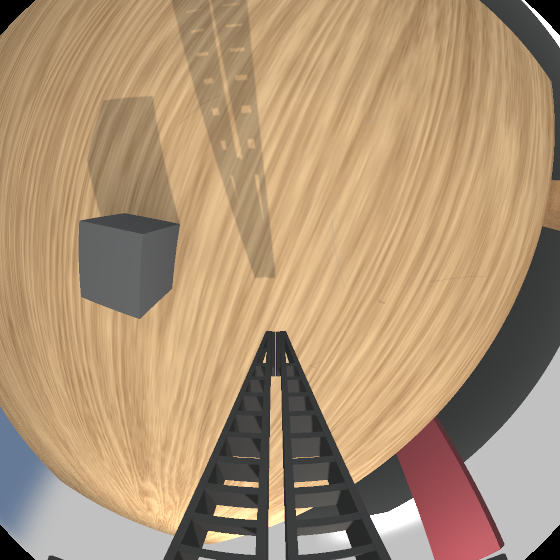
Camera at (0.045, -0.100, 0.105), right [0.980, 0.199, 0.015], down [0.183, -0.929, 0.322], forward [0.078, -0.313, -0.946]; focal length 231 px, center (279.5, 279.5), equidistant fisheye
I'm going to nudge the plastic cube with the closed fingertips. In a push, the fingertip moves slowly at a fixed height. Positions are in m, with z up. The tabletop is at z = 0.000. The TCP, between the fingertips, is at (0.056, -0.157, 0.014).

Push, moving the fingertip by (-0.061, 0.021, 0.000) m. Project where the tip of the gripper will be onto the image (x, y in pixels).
(153, 268)

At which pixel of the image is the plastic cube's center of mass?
(128, 258)

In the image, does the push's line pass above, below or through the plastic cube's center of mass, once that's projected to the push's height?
Through it

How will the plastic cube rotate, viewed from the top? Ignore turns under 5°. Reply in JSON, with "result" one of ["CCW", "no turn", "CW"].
{"result": "no turn"}

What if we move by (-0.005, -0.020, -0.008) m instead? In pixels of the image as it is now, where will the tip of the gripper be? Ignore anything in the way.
(260, 357)
